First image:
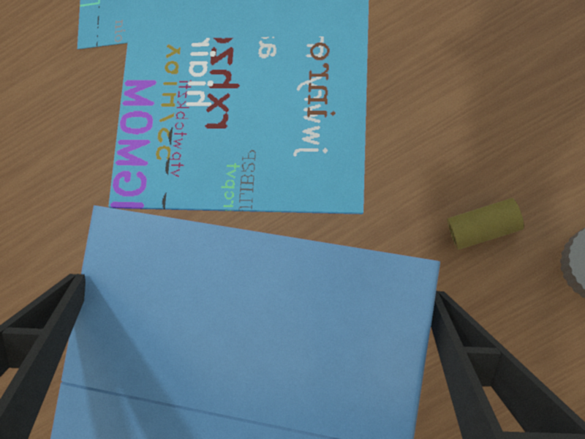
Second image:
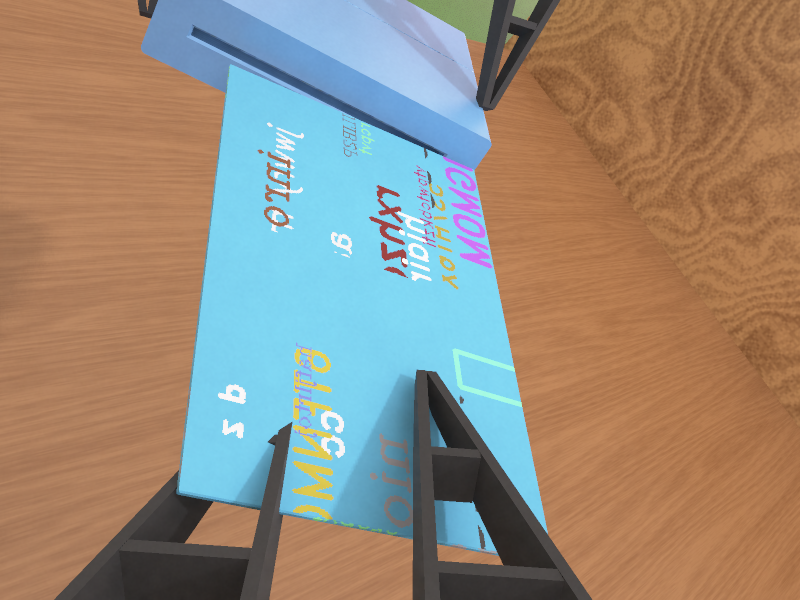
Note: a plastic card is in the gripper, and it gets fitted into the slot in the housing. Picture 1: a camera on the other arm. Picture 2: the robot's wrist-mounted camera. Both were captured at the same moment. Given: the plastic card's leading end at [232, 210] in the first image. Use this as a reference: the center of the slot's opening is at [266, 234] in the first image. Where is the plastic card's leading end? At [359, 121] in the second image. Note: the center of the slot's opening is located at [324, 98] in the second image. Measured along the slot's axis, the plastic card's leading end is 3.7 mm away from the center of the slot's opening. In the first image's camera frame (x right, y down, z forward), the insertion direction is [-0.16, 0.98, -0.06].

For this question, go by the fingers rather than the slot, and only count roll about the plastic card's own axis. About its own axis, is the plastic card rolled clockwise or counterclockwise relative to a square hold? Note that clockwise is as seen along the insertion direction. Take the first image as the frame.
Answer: clockwise
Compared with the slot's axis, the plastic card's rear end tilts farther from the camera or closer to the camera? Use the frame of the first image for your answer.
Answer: farther
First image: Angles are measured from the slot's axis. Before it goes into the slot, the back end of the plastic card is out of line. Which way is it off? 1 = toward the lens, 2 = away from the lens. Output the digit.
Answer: 2
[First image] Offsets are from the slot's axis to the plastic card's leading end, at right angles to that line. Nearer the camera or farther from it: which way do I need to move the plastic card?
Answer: Nearer the camera.
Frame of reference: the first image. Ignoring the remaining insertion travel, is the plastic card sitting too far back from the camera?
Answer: Yes.
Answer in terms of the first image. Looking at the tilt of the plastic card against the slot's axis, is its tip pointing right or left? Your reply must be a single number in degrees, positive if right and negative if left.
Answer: 6
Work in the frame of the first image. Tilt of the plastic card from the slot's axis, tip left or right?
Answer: right
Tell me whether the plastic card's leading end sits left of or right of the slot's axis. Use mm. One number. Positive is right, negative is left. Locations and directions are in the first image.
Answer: -7.7
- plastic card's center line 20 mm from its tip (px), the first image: [239, 120]
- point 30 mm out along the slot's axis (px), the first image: [290, 93]
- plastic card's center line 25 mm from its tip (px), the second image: [365, 207]
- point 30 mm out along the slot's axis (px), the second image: [315, 174]
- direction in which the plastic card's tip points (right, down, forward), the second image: [-0.07, -0.75, 0.66]
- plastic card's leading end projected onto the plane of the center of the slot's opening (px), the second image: [360, 113]
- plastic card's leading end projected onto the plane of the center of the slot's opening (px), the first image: [229, 228]
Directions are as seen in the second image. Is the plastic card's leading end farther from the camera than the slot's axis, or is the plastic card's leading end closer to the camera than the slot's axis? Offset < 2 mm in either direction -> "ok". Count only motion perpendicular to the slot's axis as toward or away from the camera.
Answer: farther
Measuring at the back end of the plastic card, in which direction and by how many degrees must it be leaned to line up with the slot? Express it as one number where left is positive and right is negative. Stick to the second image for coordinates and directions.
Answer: +4°
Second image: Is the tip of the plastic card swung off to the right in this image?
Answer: No.
